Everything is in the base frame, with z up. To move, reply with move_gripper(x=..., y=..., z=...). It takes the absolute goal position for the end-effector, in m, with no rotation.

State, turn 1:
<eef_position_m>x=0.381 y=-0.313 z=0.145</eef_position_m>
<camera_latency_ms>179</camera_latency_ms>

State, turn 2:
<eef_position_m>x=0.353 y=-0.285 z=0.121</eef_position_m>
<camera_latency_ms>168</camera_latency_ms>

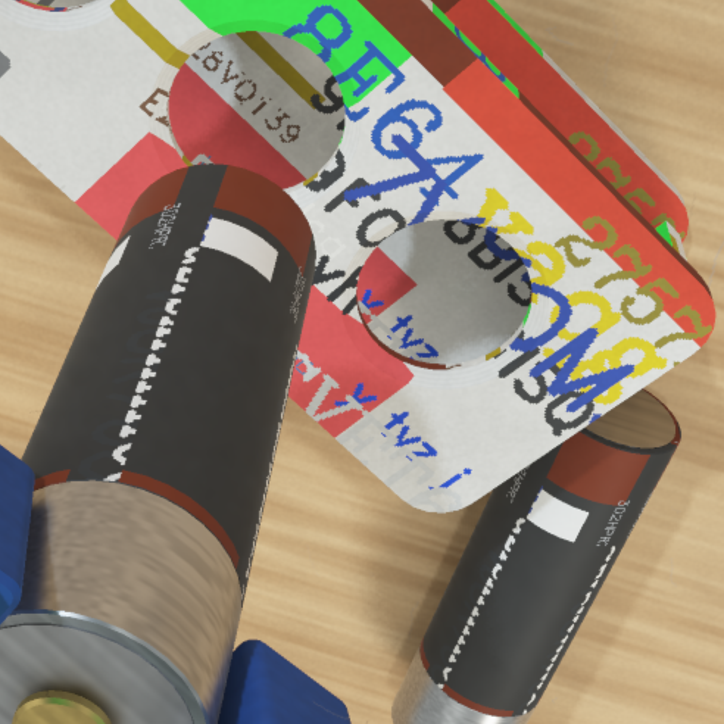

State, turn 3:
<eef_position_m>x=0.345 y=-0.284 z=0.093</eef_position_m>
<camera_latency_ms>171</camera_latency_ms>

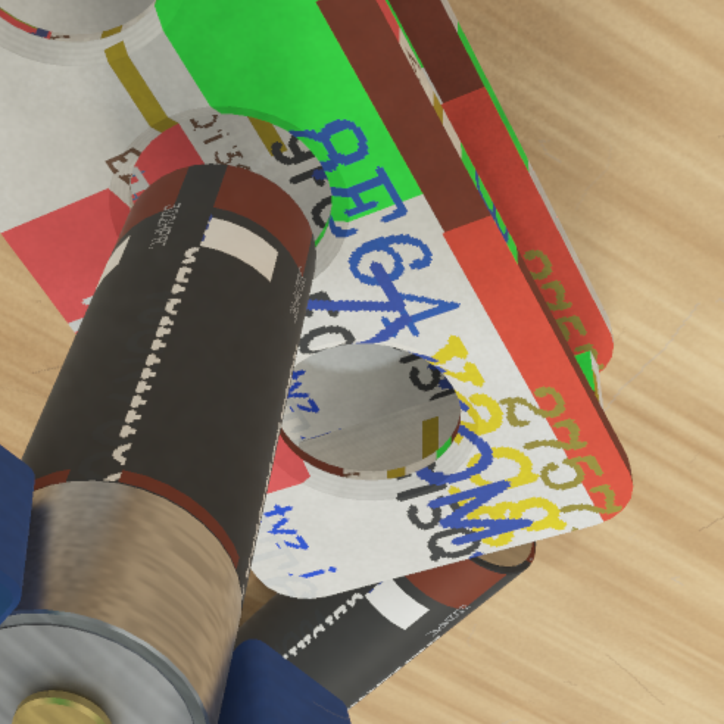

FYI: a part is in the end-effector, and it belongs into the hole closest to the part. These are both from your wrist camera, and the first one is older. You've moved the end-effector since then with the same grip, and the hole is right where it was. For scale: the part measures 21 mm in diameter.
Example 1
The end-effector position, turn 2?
x=0.353 y=-0.285 z=0.121
